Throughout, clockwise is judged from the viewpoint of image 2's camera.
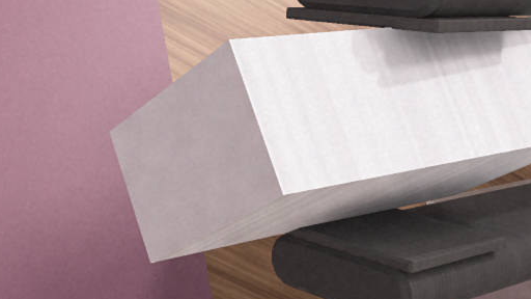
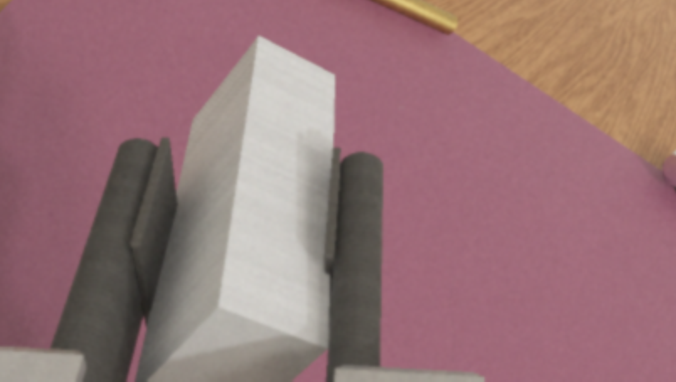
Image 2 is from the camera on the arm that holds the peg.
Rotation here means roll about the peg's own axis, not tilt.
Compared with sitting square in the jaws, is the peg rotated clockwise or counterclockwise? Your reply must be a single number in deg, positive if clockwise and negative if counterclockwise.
+31
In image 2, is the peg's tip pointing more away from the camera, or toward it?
away
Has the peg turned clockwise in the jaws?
yes
